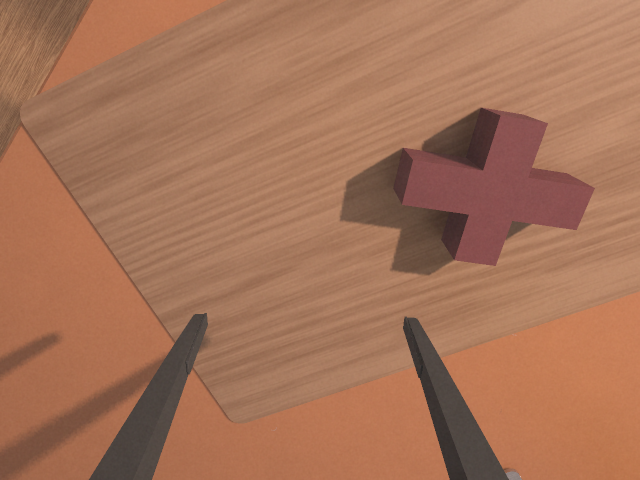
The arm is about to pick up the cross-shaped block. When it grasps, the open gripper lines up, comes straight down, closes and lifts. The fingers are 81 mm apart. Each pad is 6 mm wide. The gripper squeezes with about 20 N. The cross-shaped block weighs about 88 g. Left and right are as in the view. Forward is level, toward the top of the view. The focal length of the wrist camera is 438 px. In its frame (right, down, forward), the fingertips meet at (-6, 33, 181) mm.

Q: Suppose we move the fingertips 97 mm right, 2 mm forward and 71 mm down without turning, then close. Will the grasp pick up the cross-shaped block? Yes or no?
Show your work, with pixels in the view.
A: Open fingertips: (408, 240) and (550, 244)
Their height above the table: 19 mm
Way in: clear.
The fingers overlap it by 8 mm from their tips.
Width at the pads: 23 mm
Once gripped, the pads press on it about 5° from head-on.
Weight: about 88 g
Center of mass: (488, 188), 30 mm horizontally from the middle of where it's gripped
The pads can hold that.
Answer: Yes

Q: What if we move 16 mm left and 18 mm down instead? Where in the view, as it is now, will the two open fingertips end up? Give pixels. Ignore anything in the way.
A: (179, 295) and (359, 299)

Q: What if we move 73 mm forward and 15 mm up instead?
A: (172, 150) and (430, 157)

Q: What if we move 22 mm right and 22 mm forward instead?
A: (257, 270) and (463, 275)

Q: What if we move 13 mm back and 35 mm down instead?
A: (225, 300) and (388, 303)
